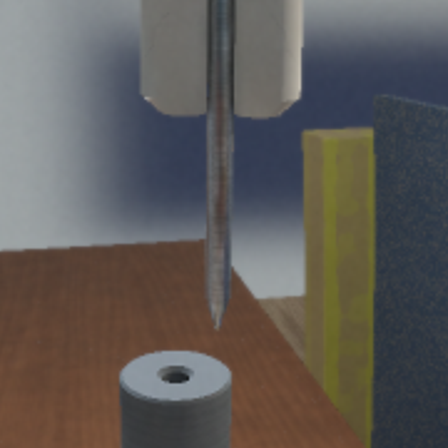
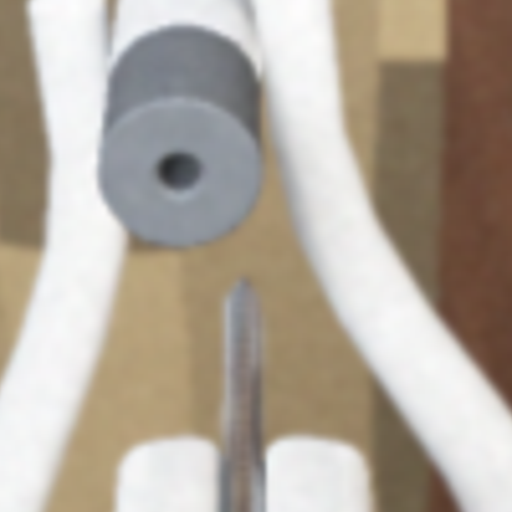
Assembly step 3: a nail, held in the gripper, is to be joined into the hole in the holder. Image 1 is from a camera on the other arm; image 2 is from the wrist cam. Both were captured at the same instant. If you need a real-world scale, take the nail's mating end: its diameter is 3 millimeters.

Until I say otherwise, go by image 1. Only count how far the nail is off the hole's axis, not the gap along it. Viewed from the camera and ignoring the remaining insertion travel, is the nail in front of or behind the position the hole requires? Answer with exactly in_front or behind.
in_front
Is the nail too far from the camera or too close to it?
Too close to the camera, by 5 mm.
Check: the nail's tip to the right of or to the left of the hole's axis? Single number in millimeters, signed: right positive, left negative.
+5
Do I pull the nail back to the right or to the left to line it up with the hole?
left
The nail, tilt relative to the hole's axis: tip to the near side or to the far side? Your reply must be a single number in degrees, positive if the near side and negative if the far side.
+0.4
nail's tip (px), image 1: (217, 330)
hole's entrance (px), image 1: (175, 374)
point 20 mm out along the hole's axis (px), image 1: (175, 225)
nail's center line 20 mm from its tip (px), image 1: (219, 166)
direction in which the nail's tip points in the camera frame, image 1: [0.00, 0.95, 0.30]
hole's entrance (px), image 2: (179, 176)
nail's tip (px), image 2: (243, 278)
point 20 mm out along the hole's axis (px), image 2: (172, 294)
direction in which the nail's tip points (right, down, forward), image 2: [0.02, -0.29, 0.96]
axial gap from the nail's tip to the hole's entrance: 9 mm
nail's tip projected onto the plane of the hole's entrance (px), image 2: (243, 227)
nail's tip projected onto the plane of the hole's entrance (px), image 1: (215, 395)
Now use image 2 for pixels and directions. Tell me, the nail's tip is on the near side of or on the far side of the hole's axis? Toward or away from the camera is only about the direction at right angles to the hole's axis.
far side
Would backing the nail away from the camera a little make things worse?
Yes
